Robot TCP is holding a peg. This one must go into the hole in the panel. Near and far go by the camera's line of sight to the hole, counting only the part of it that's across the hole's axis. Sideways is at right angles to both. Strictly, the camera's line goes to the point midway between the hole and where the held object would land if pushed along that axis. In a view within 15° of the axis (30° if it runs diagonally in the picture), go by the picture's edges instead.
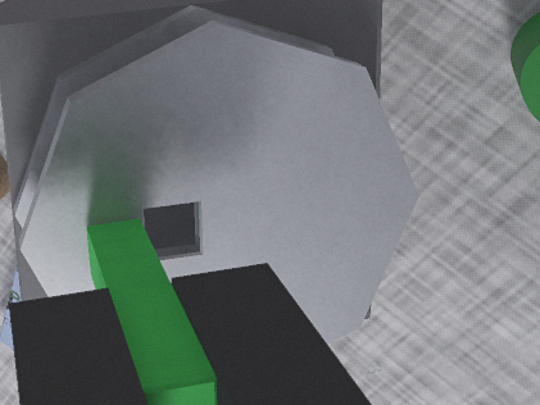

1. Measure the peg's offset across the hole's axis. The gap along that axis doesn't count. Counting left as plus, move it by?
-9.7 mm

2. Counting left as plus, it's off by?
9.7 mm

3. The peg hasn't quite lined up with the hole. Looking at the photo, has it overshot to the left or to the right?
It has overshot to the left.
